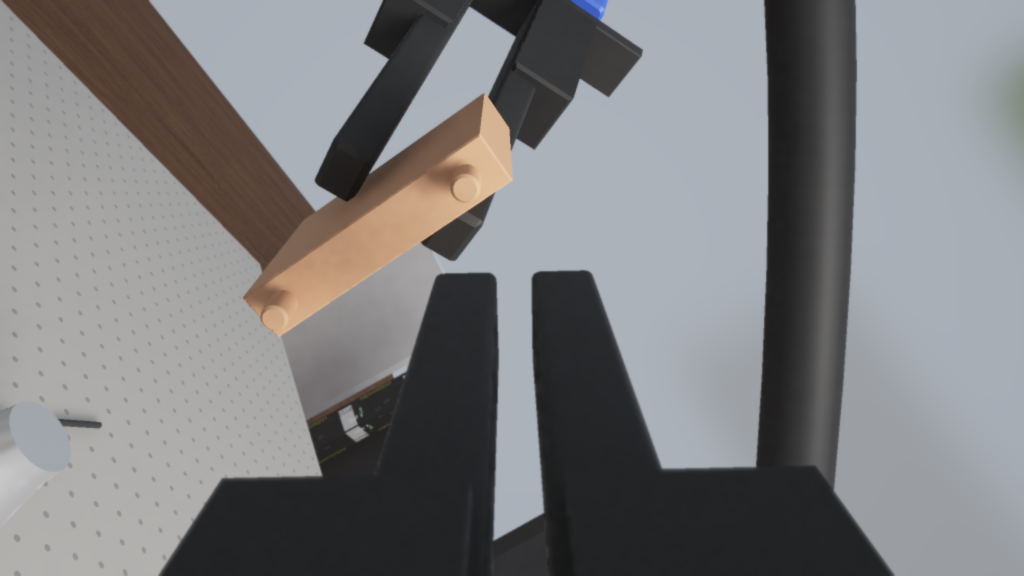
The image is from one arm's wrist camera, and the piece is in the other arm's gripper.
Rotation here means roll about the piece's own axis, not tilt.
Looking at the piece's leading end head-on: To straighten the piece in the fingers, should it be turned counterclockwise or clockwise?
counterclockwise
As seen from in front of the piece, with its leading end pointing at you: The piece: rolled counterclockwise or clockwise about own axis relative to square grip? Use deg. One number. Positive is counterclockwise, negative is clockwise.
-24
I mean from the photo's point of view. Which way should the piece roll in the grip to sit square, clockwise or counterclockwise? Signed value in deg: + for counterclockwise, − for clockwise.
24
